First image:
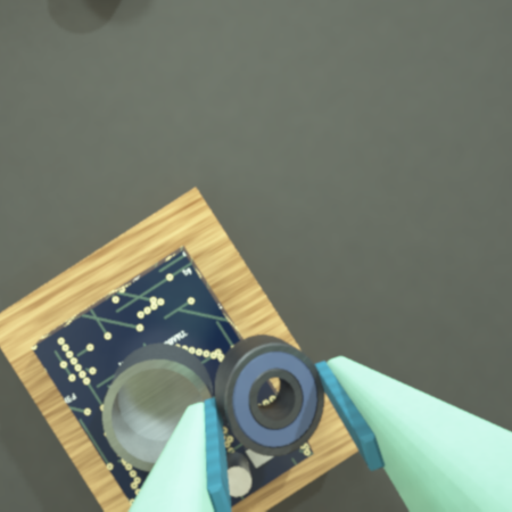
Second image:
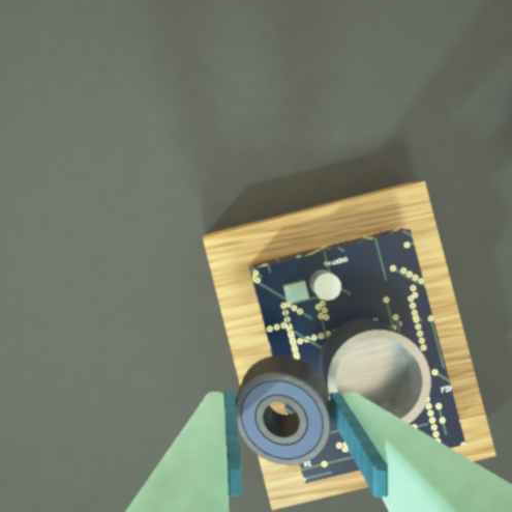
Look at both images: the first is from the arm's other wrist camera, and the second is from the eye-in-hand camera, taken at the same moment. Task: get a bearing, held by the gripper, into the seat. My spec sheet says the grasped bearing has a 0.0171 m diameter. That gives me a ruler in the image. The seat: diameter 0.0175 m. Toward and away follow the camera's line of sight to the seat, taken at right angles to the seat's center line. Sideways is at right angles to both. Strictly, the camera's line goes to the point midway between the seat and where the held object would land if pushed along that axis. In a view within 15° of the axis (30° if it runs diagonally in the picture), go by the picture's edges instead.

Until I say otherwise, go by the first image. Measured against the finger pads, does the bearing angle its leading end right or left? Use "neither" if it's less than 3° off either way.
Left
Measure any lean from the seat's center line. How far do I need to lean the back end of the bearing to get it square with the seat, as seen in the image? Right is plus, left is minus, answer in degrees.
-11°
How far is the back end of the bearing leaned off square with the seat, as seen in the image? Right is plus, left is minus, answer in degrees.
11°
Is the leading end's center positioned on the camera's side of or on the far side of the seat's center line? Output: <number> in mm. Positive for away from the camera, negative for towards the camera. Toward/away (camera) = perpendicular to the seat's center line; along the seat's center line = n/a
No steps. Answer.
-6.6
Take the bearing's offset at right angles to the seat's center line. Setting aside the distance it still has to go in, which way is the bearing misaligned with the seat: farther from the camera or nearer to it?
Nearer
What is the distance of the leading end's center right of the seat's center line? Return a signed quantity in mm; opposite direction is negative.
19.1
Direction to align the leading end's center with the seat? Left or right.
Left
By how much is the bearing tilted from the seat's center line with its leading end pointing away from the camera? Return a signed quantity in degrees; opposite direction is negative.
8
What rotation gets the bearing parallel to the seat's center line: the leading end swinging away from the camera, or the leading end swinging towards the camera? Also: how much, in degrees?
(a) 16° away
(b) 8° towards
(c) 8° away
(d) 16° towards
b
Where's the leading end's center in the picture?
[262, 385]
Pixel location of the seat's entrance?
[158, 415]
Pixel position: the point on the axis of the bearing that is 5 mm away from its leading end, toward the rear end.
[272, 395]
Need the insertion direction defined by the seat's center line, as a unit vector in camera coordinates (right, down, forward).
[0.00, 0.01, 1.00]
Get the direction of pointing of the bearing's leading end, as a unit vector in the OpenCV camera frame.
[-0.18, 0.16, 0.97]
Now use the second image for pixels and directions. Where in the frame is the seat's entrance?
[379, 381]
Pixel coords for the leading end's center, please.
[283, 398]
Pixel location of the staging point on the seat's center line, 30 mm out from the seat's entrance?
[474, 488]
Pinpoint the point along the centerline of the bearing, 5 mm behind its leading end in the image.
[281, 413]
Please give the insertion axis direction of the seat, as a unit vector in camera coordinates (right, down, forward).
[0.02, 0.00, 1.00]
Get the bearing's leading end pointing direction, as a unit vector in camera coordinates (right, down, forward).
[0.24, -0.07, 0.97]
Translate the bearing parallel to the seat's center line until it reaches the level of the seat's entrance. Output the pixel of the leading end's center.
[280, 387]
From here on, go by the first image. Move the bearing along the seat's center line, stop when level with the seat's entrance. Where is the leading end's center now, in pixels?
[258, 374]
